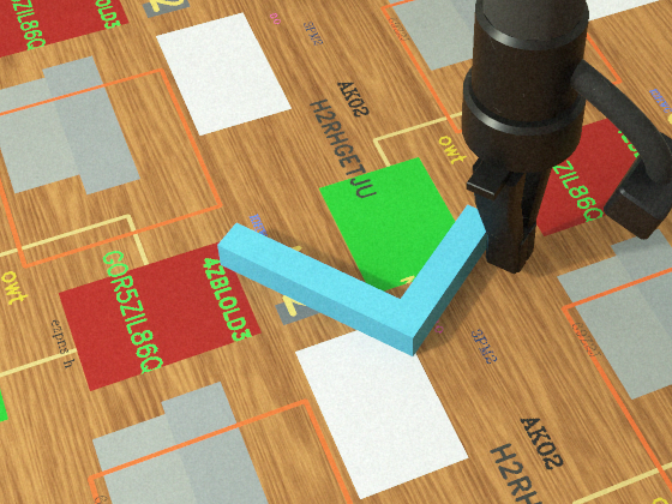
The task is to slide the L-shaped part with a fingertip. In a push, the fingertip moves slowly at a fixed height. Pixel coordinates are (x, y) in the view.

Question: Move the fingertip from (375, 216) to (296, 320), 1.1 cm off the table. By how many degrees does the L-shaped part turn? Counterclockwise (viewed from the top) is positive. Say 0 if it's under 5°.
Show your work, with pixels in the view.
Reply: In the view, it goes mostly down.
The center of mass is at (371, 280).
The push's line passes left of the center of mass.
Pushing down, left of the center of mass, turns it counterclockwise.
Answer: 21
